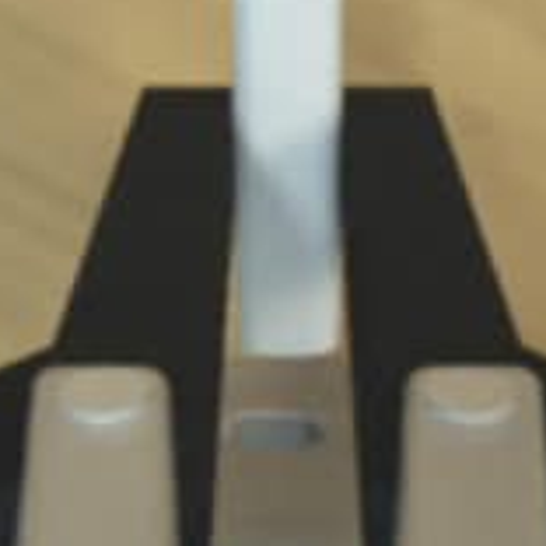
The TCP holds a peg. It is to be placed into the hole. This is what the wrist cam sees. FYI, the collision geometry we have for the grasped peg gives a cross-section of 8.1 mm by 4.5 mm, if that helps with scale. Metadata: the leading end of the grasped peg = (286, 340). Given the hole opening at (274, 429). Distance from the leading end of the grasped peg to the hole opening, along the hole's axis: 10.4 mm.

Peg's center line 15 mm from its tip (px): (286, 164)
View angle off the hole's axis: 58.1 degrees
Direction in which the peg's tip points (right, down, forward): [0.00, 0.95, 0.30]
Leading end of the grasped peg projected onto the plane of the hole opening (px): (284, 455)
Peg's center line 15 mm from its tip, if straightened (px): (290, 164)

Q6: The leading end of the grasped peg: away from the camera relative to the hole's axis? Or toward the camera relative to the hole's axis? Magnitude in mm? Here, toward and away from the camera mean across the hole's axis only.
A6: 4 mm toward

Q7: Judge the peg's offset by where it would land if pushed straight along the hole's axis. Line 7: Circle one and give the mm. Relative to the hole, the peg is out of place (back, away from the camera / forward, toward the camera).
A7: Forward, toward the camera, 4 mm
